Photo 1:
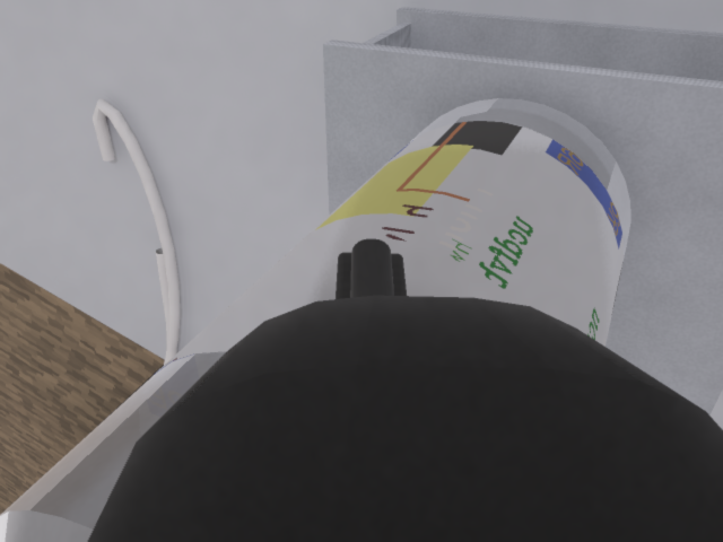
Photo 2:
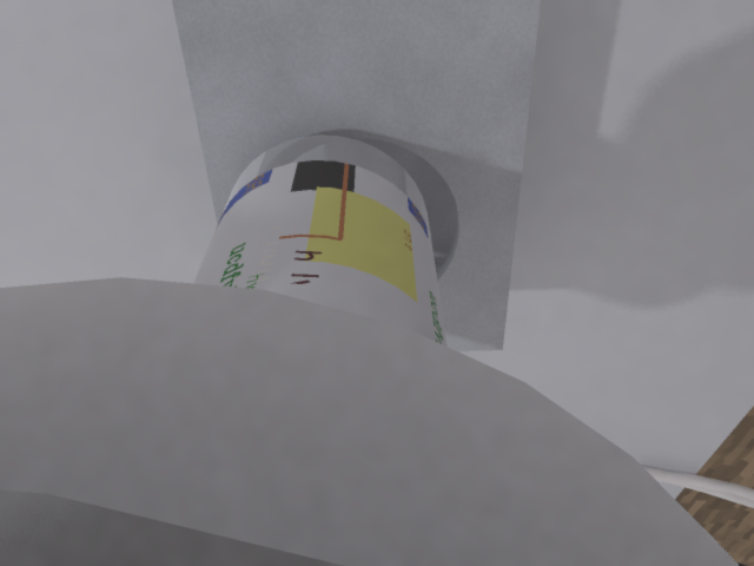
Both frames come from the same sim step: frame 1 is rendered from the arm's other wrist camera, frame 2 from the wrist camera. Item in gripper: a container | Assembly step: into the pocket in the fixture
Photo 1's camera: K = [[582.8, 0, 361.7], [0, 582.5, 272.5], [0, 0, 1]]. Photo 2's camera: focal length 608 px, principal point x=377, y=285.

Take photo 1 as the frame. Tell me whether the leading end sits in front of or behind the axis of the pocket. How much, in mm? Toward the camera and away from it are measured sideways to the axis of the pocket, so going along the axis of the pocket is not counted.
In front, 9.9 mm
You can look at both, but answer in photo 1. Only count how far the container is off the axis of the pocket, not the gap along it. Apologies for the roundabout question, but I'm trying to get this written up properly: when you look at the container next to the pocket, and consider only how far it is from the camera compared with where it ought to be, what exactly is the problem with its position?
It's too close to the camera
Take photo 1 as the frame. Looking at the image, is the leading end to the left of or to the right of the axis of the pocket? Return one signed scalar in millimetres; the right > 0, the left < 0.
+2.3
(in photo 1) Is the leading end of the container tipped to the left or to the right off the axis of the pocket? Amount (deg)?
Right, 1°
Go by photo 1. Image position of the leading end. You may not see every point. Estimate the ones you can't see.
x=505, y=211
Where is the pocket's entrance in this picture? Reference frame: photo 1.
x=486, y=228
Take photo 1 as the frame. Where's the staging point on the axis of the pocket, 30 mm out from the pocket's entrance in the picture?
x=451, y=289
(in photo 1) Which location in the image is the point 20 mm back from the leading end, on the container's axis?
x=482, y=251
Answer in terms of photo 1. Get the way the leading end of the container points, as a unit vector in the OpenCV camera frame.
[0.44, -0.51, 0.74]
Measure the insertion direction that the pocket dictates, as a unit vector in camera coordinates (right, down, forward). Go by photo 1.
[0.41, -0.51, 0.75]
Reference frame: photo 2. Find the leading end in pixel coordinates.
x=328, y=227
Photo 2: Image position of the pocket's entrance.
x=361, y=233
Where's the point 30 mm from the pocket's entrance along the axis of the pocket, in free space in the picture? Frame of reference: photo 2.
x=358, y=291
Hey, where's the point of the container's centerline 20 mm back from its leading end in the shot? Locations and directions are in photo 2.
x=323, y=267
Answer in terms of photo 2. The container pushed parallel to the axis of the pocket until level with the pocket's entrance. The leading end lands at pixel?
x=329, y=218
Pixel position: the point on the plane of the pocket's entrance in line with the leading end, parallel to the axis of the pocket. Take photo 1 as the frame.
x=510, y=201
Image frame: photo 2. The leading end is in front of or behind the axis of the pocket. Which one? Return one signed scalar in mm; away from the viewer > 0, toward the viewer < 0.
-3.9
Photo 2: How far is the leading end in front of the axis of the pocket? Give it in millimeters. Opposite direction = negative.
+3.9
